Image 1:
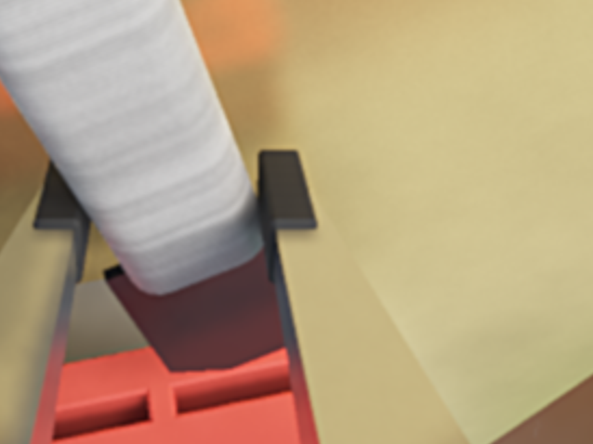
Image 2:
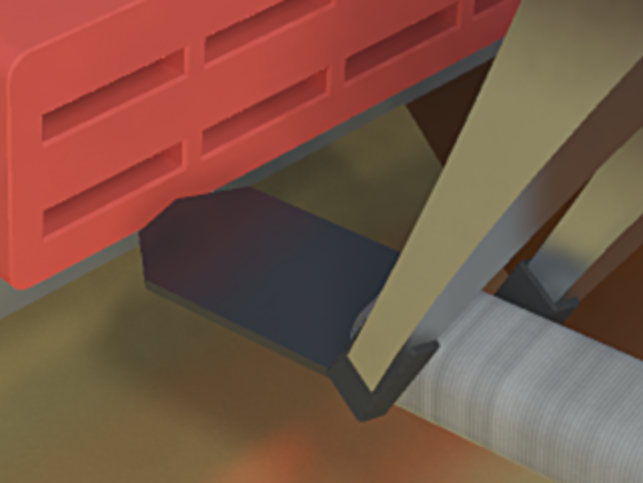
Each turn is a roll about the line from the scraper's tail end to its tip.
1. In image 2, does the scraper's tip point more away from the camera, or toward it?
Away
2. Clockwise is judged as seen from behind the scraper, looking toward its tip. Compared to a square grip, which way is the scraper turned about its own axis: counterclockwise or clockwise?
Counterclockwise
